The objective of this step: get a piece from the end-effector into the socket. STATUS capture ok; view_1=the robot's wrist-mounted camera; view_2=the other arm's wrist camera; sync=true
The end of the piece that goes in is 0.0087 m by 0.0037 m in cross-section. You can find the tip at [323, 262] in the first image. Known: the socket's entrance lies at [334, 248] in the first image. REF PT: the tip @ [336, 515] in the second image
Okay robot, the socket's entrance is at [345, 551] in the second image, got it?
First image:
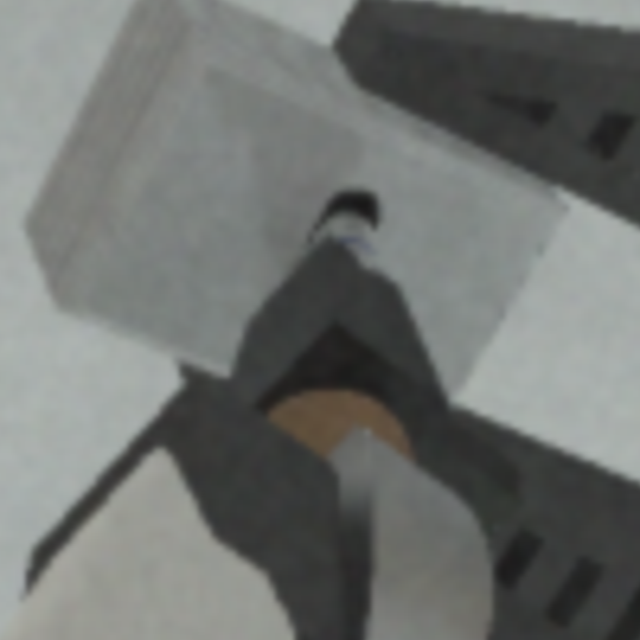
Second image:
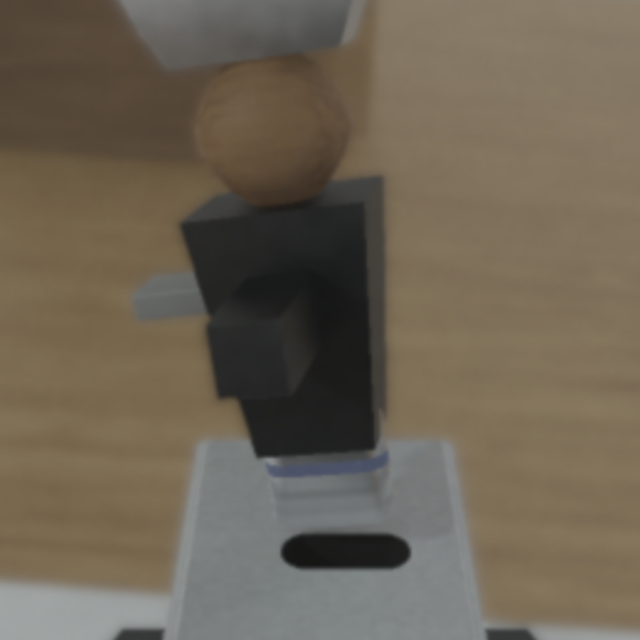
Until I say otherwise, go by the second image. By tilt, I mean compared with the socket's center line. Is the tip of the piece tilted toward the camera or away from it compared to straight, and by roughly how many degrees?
Toward the camera, 11°

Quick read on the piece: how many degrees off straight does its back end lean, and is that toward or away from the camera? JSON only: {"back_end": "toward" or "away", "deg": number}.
{"back_end": "away", "deg": 11}

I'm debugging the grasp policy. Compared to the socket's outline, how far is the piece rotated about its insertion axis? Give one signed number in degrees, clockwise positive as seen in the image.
10°

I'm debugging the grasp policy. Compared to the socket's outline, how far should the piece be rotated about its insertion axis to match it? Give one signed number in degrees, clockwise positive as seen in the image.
-10°

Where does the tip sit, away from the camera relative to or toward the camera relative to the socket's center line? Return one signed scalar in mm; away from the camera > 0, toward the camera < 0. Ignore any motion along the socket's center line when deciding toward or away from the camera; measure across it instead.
1.1

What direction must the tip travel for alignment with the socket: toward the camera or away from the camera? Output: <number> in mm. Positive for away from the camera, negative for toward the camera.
-1.1

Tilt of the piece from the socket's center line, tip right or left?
Right

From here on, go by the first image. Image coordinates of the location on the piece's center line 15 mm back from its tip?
[324, 370]

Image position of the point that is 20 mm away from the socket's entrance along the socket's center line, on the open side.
[415, 376]

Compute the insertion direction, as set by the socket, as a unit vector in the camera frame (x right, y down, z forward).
[-0.23, -0.54, 0.81]

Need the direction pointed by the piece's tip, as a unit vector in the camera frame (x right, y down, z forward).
[0.01, -0.58, 0.81]

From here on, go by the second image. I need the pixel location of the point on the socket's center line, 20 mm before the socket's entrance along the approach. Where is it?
[347, 293]

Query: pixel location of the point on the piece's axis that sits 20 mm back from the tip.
[292, 241]

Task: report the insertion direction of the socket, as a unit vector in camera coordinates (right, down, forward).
[0.00, 0.94, 0.33]

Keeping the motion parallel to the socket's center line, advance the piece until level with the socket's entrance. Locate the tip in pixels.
[336, 540]

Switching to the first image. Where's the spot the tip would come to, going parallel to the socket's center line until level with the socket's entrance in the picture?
[315, 250]

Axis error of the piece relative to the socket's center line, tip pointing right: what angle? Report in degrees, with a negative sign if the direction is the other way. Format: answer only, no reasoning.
14

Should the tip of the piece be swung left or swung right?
It should be swung left.
